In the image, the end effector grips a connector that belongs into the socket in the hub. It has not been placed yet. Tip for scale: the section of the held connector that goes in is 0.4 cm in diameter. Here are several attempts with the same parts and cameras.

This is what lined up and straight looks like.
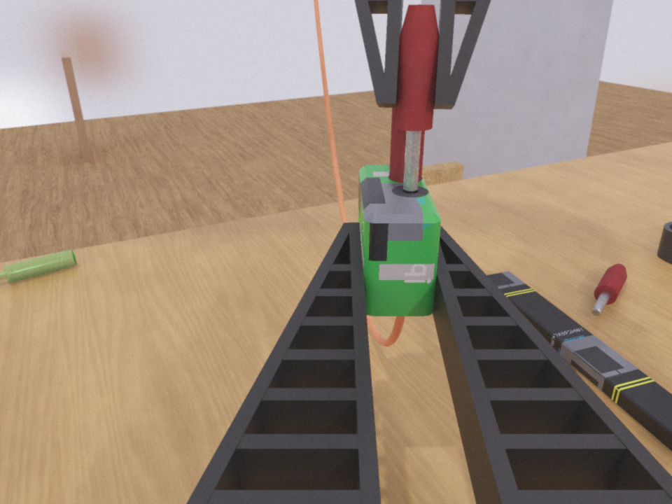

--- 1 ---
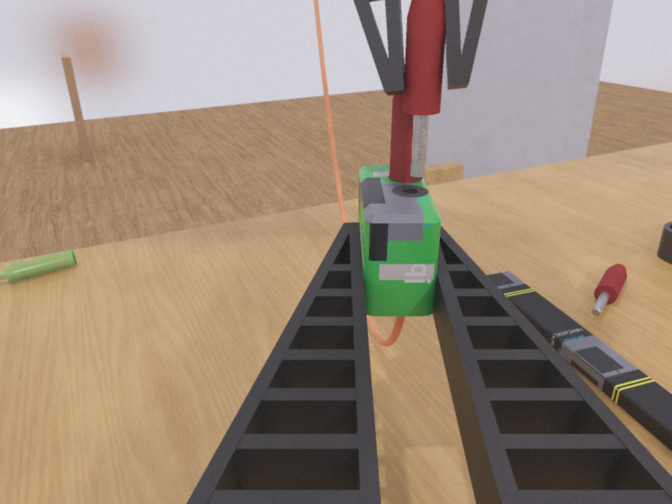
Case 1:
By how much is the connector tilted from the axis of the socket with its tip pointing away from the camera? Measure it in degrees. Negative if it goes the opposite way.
0
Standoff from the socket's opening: 4.4 mm

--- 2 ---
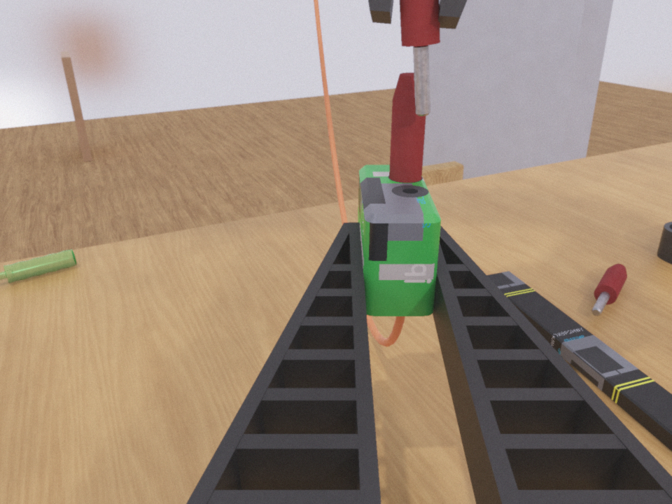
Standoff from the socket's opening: 21.0 mm

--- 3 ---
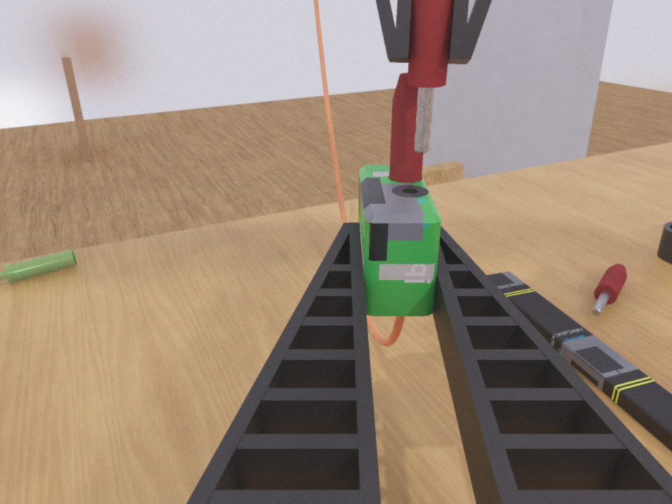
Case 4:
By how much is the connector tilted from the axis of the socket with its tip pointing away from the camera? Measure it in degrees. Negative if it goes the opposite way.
+4
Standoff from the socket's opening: 12.1 mm

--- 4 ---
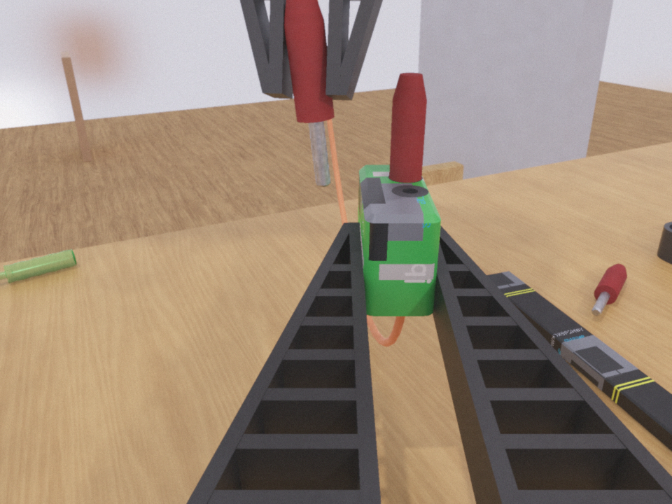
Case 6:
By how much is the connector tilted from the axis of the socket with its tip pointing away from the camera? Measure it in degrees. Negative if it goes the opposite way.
0
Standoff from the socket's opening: 3.7 mm

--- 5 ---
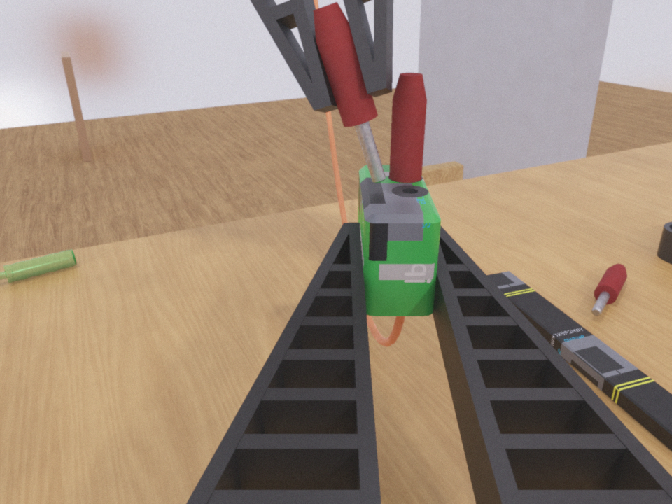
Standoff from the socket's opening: 2.2 mm

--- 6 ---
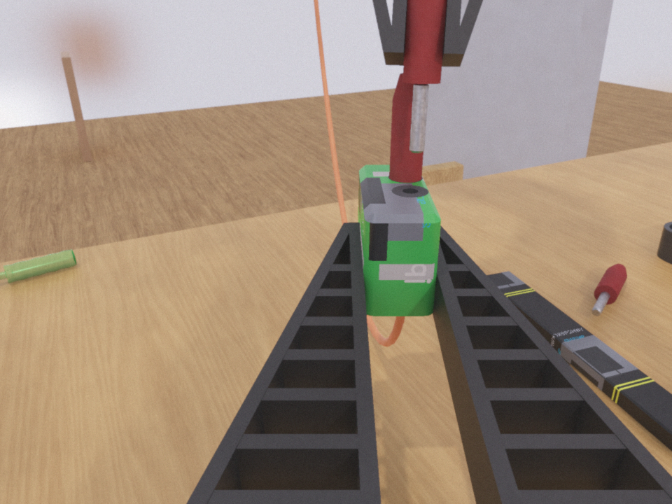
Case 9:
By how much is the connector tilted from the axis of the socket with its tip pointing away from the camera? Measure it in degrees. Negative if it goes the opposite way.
-5
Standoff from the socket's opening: 11.7 mm

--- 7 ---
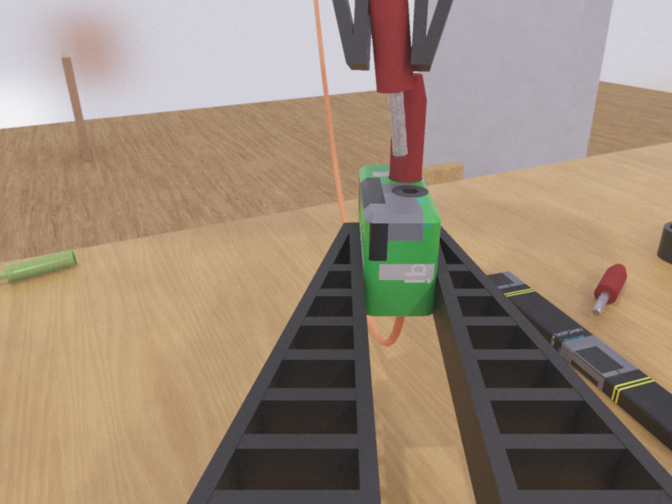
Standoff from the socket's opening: 10.0 mm
